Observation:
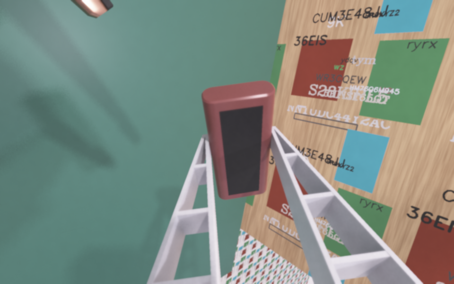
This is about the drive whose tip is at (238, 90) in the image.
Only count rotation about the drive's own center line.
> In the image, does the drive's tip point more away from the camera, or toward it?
Toward
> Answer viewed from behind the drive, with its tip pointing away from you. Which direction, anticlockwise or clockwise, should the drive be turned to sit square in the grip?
Anticlockwise
